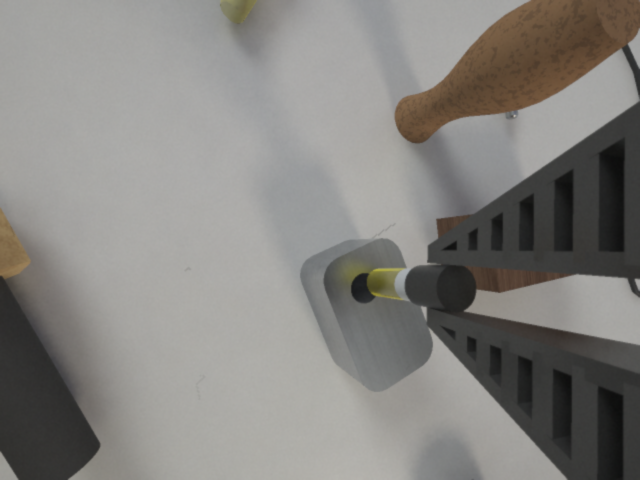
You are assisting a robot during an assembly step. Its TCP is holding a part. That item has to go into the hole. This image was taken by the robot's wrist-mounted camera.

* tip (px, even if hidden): (378, 282)
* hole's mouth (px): (364, 288)
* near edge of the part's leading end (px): (367, 280)
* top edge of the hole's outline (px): (367, 273)
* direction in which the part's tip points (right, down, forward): [-0.29, 0.07, 0.95]
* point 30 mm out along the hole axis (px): (419, 300)
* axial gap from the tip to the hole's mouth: 0.5 mm
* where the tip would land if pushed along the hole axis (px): (377, 282)
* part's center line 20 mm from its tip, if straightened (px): (413, 288)
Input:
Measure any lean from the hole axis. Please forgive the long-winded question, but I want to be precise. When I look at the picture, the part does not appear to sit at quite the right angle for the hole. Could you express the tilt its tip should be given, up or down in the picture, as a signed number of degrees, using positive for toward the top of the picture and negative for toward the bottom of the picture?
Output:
+3°
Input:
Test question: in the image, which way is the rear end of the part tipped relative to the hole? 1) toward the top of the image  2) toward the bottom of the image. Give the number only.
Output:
1
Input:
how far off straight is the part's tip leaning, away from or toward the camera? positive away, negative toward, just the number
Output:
+4°
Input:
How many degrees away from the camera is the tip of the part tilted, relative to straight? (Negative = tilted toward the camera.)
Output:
4°
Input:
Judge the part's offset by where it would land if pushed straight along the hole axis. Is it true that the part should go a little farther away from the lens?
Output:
No
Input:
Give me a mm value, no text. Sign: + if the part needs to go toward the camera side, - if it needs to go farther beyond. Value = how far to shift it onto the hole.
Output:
4.5
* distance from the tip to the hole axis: 5.4 mm
